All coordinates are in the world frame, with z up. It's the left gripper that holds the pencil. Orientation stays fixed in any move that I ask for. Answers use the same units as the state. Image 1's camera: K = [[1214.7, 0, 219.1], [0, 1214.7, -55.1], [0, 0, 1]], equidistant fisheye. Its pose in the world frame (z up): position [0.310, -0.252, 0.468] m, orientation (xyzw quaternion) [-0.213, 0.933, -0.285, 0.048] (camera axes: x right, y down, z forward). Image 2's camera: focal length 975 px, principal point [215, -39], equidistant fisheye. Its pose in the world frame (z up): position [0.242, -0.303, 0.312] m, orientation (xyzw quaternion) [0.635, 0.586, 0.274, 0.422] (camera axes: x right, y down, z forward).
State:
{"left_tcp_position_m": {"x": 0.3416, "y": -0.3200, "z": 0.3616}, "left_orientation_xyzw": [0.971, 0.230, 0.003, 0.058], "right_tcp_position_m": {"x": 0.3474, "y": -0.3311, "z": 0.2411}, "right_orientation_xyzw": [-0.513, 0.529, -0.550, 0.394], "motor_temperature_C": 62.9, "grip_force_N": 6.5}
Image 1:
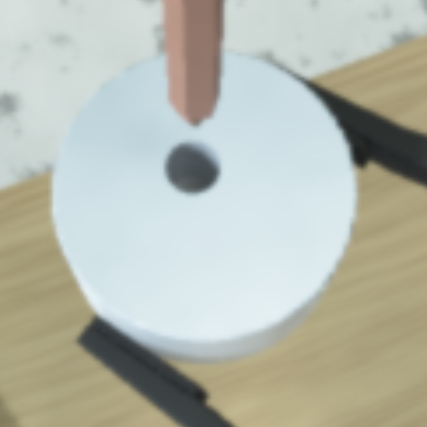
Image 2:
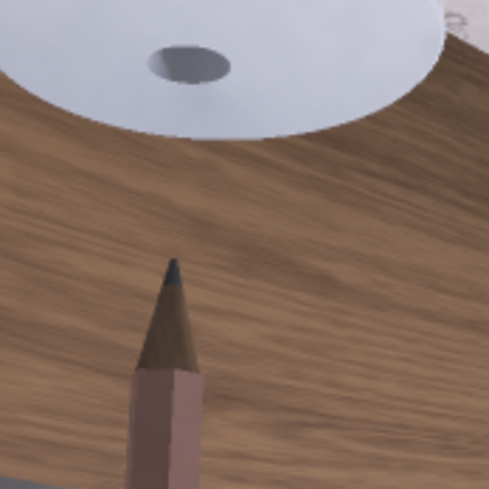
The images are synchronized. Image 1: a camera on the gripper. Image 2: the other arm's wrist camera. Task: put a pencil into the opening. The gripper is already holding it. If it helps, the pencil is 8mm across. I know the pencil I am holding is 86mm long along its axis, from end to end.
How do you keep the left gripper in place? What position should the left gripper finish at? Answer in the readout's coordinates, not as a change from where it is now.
{"x": 0.3416, "y": -0.3200, "z": 0.3616}

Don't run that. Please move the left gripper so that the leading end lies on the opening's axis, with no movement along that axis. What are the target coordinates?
{"x": 0.3421, "y": -0.3197, "z": 0.3616}
